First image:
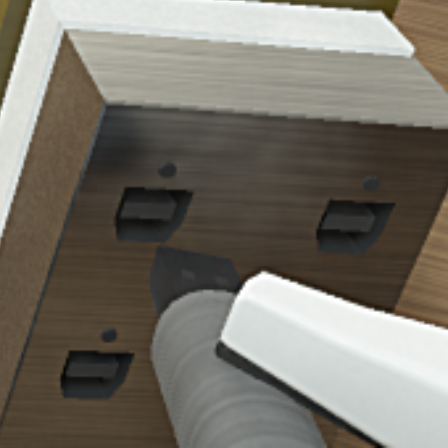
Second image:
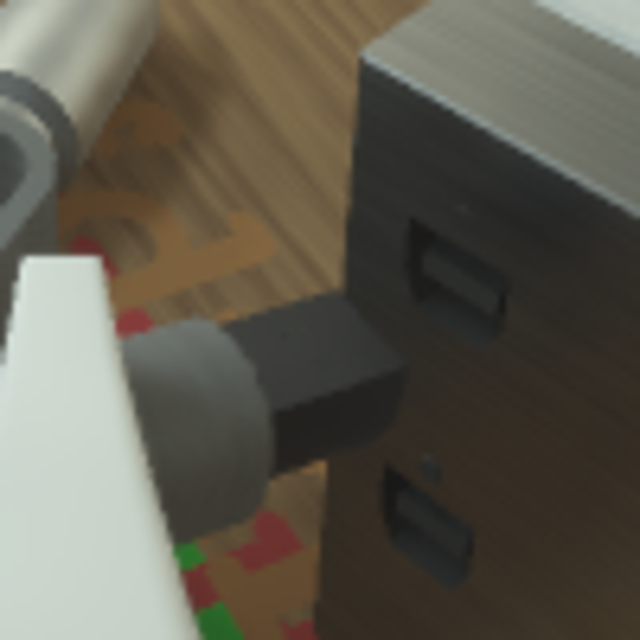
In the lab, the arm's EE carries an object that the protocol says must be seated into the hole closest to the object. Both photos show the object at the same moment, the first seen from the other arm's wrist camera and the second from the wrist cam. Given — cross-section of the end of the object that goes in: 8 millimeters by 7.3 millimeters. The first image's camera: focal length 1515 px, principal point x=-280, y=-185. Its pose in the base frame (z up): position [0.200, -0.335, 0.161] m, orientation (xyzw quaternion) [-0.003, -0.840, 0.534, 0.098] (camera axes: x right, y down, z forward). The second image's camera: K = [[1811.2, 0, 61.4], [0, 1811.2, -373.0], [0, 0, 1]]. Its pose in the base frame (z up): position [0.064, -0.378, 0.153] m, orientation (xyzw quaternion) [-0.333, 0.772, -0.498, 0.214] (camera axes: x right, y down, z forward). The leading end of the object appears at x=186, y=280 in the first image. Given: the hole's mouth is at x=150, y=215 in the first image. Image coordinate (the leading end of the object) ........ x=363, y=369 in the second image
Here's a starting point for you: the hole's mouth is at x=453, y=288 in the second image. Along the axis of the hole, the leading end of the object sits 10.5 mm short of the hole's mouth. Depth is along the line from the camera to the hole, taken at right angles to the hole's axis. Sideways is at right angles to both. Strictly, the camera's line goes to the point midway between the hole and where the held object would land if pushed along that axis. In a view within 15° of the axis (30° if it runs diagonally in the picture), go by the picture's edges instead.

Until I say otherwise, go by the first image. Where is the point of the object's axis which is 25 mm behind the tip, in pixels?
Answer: x=240, y=421
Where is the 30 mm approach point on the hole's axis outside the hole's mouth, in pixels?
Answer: x=261, y=419
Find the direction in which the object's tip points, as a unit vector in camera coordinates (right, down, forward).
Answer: [0.09, -0.23, 0.97]
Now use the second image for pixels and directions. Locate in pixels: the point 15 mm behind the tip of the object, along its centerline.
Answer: x=184, y=428
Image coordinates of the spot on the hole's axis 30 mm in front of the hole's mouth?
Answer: x=166, y=536
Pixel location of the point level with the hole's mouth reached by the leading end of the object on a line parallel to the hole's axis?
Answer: x=454, y=290
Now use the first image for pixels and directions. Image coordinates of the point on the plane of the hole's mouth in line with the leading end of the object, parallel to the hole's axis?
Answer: x=151, y=216
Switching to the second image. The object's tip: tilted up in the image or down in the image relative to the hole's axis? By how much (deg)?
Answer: down, 17°
